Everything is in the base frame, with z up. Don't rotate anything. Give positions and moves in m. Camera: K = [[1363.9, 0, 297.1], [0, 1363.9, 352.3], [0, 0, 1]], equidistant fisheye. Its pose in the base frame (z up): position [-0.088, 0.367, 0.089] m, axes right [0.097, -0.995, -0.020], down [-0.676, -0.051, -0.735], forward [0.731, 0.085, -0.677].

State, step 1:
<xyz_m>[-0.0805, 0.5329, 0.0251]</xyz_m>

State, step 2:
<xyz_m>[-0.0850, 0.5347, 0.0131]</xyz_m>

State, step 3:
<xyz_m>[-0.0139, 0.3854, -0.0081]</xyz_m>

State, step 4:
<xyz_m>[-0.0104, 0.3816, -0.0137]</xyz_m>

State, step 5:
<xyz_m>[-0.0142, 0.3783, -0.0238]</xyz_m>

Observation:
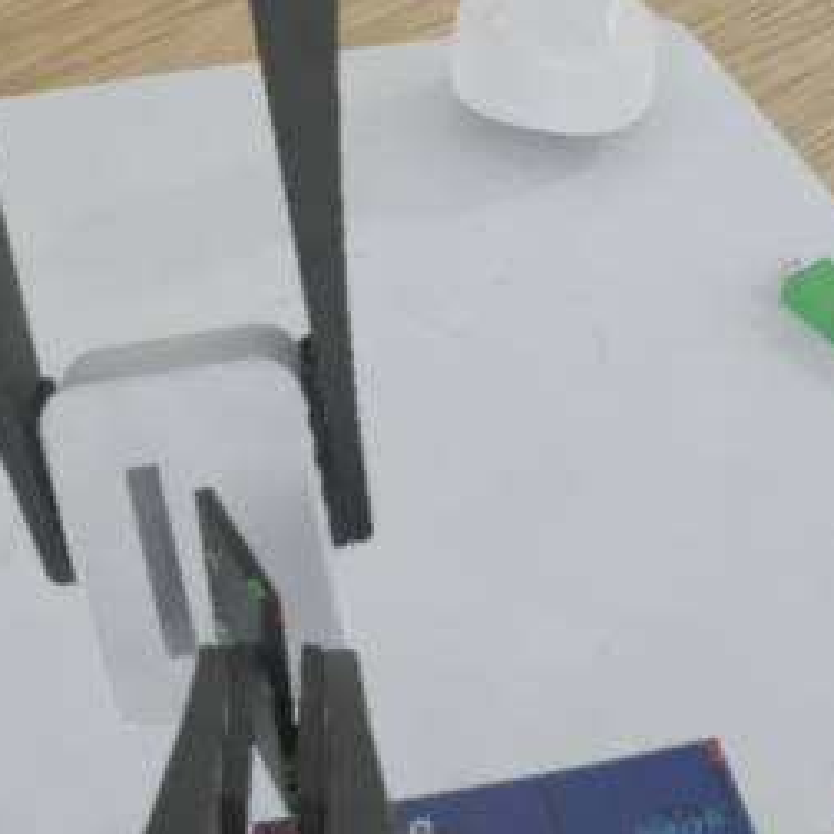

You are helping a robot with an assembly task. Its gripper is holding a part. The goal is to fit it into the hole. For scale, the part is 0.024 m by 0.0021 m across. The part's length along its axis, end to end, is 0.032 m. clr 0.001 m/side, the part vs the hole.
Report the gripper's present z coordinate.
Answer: -0.0238 m
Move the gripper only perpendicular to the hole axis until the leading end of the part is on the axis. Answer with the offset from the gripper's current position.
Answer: [-0.0012, 0.0070, -0.0011]
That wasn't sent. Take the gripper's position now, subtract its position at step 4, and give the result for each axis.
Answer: [-0.0038, -0.0033, -0.0101]
